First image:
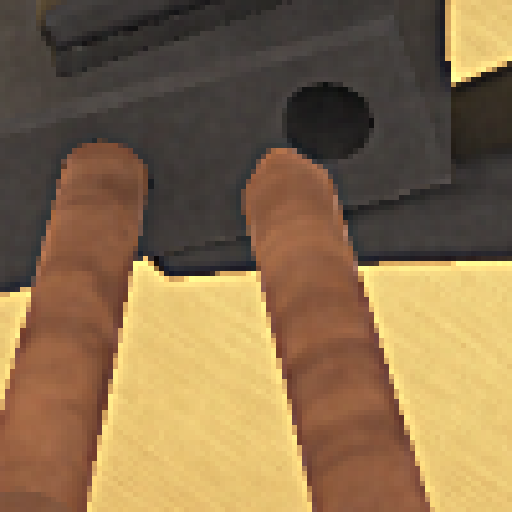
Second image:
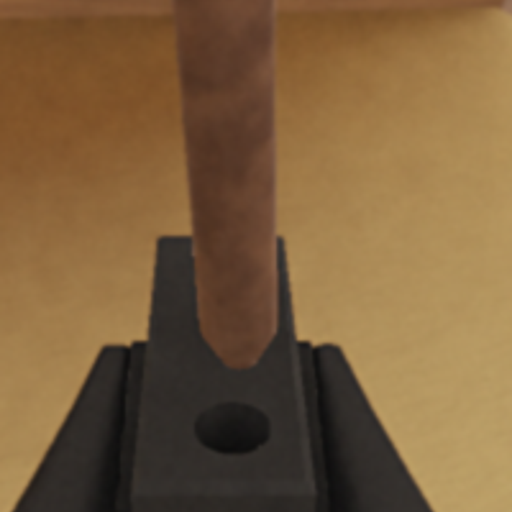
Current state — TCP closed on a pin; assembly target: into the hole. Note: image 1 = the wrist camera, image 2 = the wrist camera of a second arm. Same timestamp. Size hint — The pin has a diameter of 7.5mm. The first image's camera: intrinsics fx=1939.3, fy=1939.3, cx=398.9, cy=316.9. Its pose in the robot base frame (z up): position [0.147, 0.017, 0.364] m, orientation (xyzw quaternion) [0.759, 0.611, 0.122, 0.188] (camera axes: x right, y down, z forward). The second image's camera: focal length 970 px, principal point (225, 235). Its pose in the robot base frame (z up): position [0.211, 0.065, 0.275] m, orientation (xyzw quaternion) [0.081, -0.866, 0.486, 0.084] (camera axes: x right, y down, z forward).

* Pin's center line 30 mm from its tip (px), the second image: (228, 102)
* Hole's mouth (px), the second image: (232, 427)
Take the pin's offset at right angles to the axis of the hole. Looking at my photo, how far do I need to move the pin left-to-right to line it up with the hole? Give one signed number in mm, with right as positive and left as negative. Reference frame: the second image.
-0.6 mm
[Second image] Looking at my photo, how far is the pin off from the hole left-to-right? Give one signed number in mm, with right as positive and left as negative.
+0.6 mm
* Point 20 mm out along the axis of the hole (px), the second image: (235, 257)
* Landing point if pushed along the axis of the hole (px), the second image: (239, 404)
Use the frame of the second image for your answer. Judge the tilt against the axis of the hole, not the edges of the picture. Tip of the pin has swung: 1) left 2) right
2
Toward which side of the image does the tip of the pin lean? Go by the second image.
Right
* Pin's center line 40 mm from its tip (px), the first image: (368, 495)
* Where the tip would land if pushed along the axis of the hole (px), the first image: (284, 125)
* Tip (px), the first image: (280, 167)
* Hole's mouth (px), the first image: (326, 122)
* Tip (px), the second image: (240, 354)
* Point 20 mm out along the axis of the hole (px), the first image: (317, 263)
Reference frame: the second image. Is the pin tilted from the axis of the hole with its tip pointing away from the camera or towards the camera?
Away
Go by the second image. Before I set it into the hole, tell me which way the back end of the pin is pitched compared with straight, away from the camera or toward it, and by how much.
Toward the camera by 11°
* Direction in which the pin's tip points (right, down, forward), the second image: [0.04, 0.75, 0.66]
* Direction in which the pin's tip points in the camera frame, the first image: [-0.19, -0.60, 0.78]
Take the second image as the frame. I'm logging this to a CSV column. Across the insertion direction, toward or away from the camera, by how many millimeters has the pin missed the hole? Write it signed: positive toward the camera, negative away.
-3.5
